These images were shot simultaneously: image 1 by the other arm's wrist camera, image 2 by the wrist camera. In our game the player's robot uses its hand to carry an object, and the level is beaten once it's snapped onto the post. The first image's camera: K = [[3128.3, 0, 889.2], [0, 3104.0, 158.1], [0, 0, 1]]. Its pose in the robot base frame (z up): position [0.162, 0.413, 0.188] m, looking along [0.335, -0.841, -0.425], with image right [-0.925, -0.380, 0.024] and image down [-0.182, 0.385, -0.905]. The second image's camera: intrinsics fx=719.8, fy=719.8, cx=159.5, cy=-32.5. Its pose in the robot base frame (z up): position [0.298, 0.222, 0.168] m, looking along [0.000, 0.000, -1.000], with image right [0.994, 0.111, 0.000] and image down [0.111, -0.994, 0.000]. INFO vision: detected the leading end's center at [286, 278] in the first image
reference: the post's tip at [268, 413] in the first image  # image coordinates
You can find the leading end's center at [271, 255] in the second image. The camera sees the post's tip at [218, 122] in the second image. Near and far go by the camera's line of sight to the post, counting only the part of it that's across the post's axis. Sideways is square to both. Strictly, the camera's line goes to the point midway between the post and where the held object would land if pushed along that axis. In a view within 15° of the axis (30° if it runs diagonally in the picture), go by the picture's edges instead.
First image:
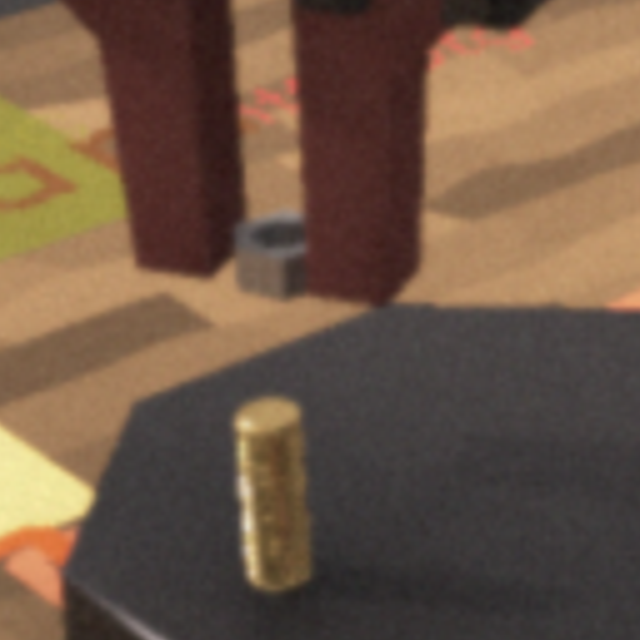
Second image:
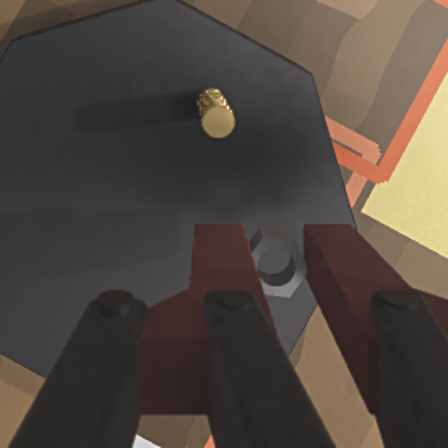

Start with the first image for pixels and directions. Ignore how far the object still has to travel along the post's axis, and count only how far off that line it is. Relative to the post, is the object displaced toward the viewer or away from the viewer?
Away from the viewer
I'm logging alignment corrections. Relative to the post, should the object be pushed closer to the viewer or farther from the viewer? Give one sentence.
It should be pushed closer to the viewer.
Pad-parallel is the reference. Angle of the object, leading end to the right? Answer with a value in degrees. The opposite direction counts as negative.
0
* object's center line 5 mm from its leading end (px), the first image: [283, 234]
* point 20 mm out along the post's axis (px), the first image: [255, 225]
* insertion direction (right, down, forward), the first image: [-0.02, 0.90, 0.43]
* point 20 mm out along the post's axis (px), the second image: [229, 150]
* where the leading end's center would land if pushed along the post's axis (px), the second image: [270, 251]
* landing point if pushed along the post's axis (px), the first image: [287, 291]
